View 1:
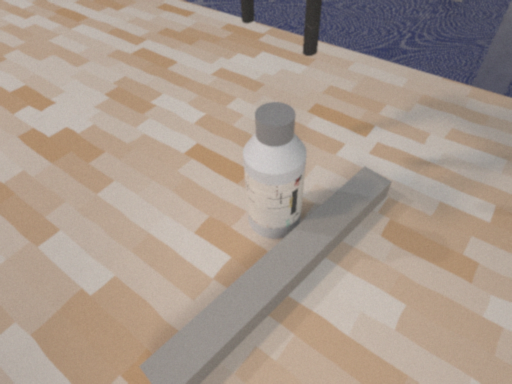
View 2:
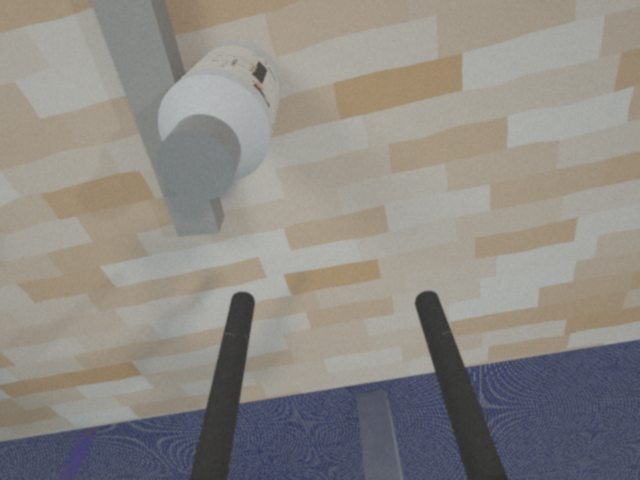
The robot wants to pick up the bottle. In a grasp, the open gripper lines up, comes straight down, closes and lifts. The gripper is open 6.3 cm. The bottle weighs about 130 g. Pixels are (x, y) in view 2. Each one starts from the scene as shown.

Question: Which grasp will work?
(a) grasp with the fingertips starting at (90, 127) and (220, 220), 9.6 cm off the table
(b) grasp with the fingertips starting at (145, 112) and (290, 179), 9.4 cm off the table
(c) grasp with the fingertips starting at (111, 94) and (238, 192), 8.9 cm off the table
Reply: (b)

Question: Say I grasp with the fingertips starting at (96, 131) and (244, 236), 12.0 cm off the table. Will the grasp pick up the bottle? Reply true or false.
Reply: false

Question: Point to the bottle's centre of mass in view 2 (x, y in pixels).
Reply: (227, 110)

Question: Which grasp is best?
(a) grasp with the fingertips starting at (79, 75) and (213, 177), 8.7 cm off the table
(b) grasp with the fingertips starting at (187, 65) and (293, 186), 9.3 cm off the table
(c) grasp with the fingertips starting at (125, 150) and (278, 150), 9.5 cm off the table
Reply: (c)

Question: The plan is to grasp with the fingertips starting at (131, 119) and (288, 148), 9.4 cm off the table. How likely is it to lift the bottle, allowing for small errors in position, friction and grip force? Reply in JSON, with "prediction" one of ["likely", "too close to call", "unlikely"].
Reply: {"prediction": "too close to call"}
